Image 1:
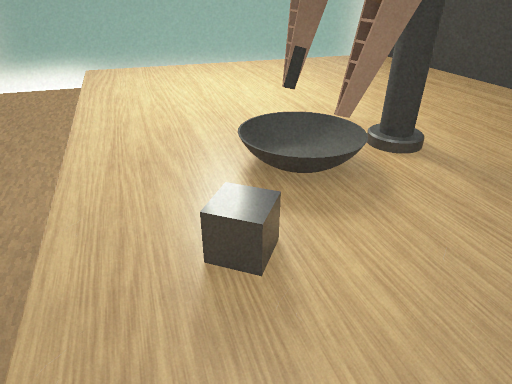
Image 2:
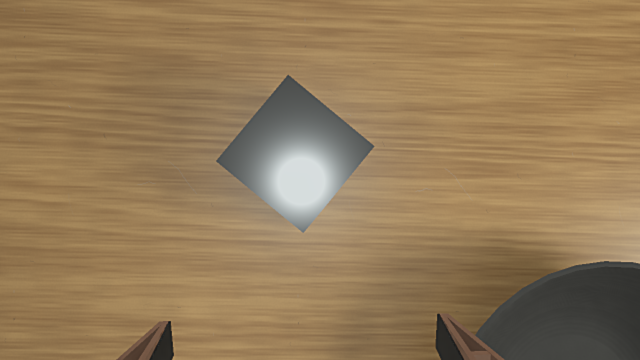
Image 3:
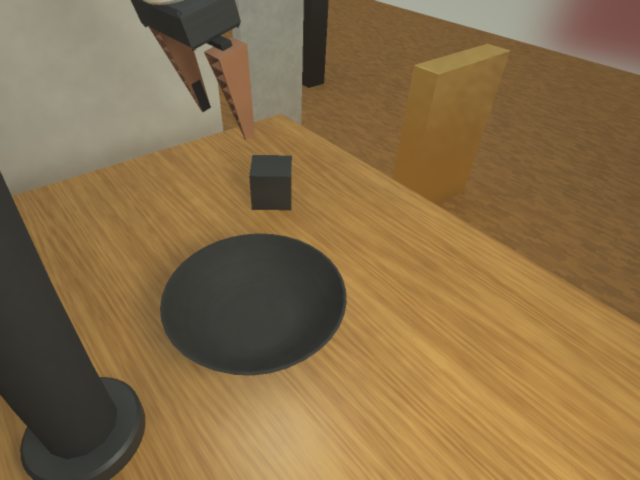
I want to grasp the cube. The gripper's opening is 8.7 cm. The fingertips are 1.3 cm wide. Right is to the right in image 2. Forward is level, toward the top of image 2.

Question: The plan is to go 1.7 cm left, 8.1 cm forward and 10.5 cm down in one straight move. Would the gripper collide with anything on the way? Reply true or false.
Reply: true
